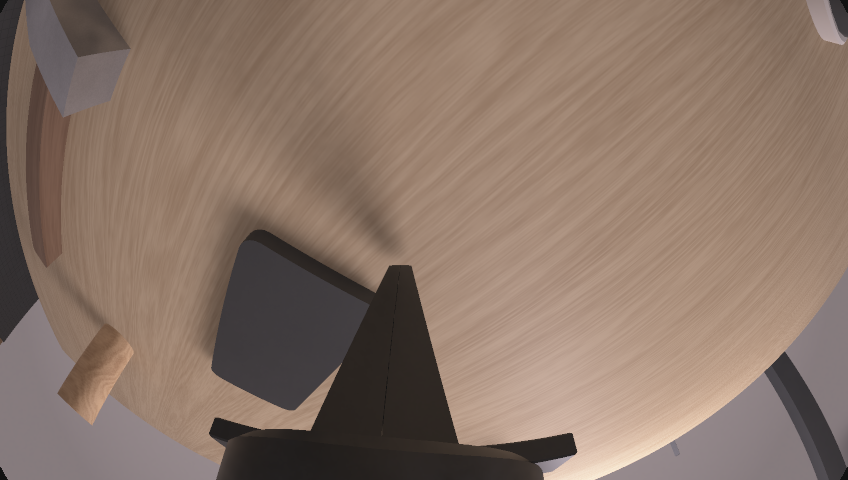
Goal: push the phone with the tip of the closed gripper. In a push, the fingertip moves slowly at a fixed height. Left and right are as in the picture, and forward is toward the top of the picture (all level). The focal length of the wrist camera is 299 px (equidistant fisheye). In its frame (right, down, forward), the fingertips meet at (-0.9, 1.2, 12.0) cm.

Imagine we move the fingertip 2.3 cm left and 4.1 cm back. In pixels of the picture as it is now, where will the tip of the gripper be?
(359, 333)

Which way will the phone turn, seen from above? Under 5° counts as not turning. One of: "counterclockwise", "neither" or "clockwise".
clockwise

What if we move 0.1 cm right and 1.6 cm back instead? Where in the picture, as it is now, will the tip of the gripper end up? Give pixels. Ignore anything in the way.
(404, 297)

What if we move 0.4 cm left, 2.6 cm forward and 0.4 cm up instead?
(385, 216)

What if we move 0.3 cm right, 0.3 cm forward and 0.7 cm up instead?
(407, 274)

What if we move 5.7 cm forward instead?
(393, 124)
